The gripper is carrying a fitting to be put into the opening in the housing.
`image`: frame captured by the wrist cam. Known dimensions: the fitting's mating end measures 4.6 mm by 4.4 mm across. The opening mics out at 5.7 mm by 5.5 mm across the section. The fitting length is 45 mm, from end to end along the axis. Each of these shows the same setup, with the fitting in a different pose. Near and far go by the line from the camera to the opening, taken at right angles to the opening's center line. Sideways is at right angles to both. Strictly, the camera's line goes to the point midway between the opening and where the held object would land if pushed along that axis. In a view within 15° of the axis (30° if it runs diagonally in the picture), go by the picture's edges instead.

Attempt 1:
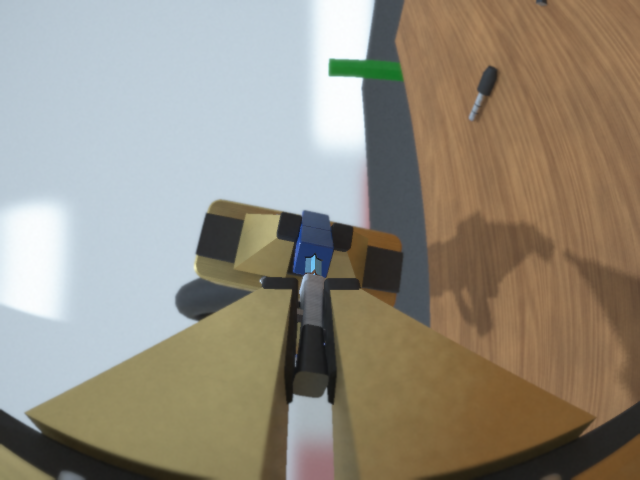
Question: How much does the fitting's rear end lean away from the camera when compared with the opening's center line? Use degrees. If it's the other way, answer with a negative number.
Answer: 0
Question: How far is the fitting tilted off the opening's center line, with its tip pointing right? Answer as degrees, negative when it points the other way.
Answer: 1
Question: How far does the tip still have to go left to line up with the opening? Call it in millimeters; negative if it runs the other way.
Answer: -0.1
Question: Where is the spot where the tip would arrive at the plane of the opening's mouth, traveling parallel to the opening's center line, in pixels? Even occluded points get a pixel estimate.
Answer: (313, 248)

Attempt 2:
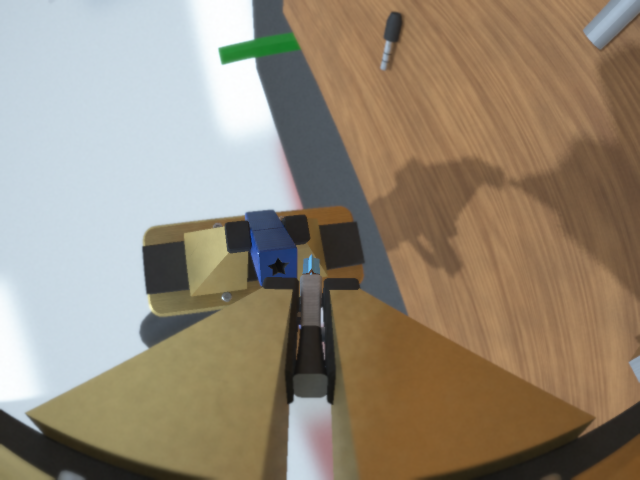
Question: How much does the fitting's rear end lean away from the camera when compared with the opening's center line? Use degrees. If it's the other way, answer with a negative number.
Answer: -9
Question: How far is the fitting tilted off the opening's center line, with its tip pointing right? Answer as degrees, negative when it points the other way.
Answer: 16
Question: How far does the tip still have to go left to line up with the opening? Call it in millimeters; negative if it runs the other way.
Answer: 9.3
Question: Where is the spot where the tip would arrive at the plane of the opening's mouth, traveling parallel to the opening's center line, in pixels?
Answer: (310, 259)

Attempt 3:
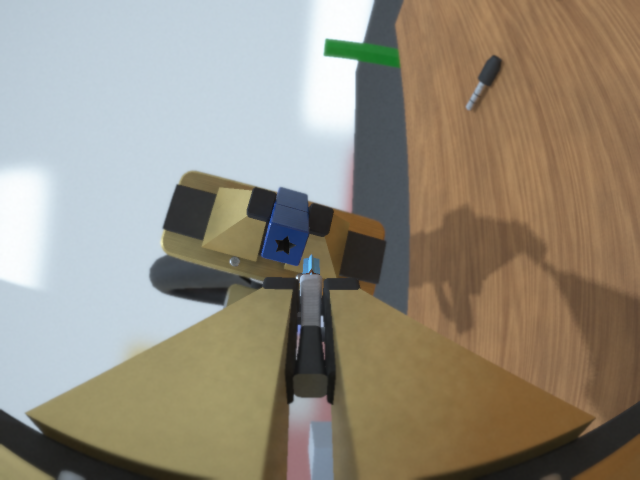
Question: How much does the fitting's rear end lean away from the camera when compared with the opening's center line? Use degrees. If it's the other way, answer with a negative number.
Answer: -3
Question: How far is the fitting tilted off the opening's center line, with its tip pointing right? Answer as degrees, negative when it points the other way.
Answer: 2
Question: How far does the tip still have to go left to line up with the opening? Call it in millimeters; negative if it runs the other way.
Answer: 7.8
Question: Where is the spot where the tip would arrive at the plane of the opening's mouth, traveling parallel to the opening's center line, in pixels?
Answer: (311, 260)

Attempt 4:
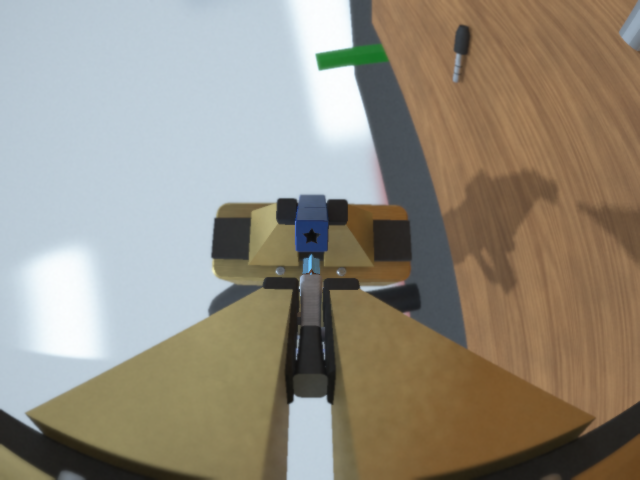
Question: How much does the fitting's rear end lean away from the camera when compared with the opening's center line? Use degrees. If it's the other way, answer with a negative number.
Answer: 0
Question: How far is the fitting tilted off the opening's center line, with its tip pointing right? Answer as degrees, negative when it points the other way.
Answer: 0
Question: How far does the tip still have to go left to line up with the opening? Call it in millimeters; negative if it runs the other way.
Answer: 0.0
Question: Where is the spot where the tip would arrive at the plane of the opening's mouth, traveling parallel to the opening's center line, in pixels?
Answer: (311, 236)

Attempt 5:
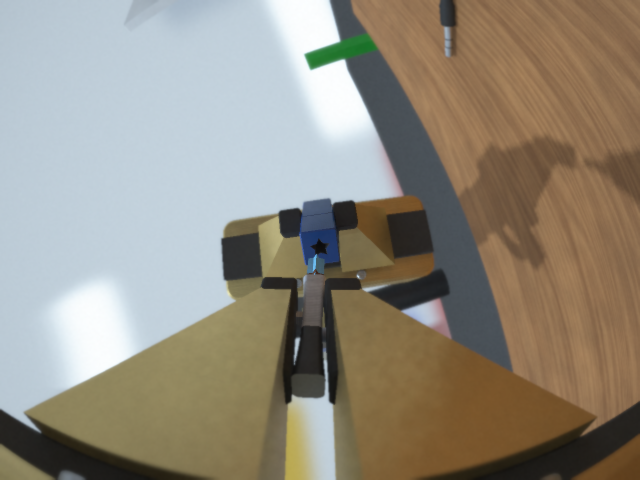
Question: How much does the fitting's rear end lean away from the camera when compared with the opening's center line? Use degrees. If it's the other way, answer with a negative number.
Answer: 0
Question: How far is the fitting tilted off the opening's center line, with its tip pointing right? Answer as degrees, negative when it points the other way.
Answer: 2
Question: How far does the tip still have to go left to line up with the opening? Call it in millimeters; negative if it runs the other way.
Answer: -1.3
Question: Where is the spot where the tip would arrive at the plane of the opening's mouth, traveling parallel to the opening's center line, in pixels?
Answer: (316, 249)

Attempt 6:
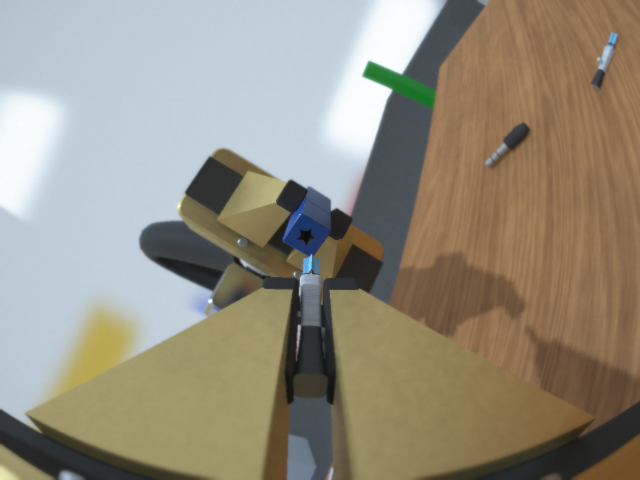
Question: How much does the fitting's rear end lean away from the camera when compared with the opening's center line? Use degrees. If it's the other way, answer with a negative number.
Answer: -1
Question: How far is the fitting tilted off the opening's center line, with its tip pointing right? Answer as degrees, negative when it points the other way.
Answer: -3
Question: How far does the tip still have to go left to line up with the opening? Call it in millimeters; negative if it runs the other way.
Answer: 2.6
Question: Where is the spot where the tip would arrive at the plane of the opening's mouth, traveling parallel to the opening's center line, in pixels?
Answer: (313, 245)

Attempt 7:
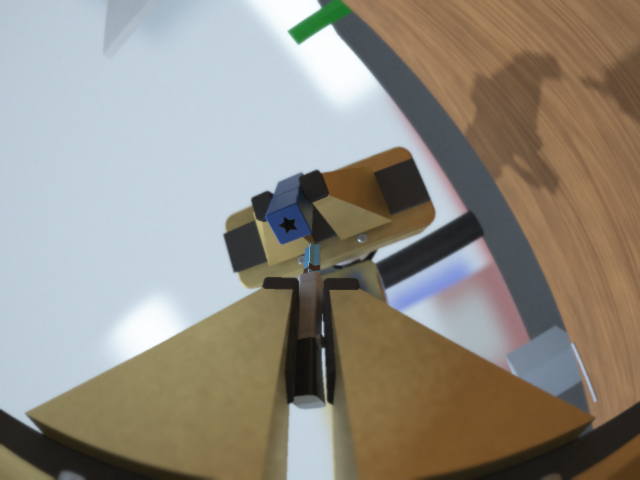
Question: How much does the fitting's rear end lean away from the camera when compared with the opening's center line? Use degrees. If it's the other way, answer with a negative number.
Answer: 8
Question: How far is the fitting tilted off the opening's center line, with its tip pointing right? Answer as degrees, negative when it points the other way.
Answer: 0
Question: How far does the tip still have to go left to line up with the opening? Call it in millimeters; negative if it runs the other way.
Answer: 8.2
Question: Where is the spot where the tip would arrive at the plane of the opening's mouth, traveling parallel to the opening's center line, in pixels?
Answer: (314, 229)

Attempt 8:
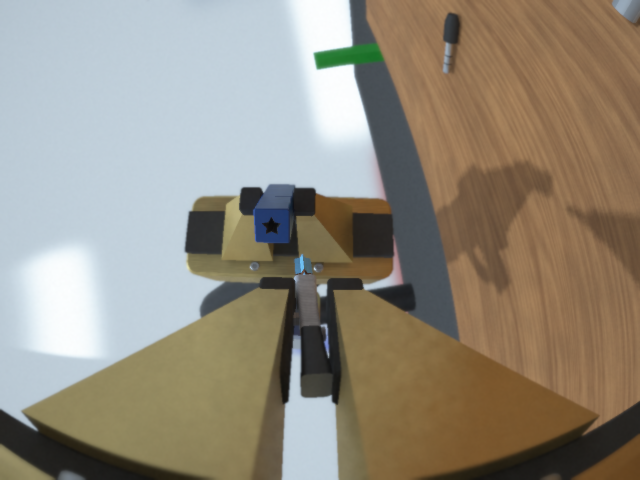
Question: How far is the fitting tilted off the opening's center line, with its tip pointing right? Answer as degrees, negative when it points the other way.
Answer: -5
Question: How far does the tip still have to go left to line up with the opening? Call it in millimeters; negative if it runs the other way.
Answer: 11.1
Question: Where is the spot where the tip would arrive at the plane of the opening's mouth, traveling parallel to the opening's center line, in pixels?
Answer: (303, 244)
